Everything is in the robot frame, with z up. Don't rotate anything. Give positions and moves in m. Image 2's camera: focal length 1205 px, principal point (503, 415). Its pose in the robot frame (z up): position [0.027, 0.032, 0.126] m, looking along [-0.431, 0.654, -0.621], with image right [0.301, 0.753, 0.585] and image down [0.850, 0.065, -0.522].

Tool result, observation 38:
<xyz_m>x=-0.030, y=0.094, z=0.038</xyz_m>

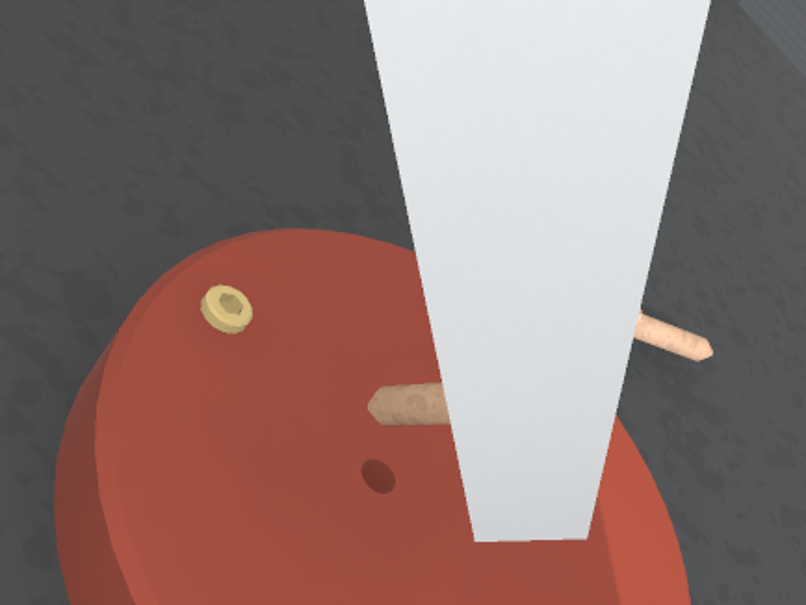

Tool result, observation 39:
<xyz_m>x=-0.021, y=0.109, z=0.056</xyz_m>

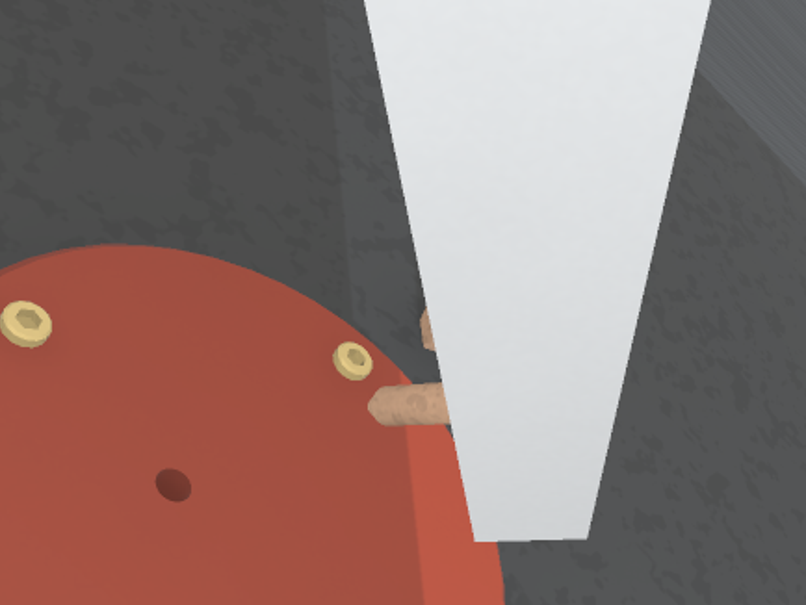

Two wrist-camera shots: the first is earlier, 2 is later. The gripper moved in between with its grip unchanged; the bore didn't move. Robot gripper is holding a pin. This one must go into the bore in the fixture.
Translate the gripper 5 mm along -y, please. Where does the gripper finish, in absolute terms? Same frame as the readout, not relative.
x=-0.021, y=0.104, z=0.056
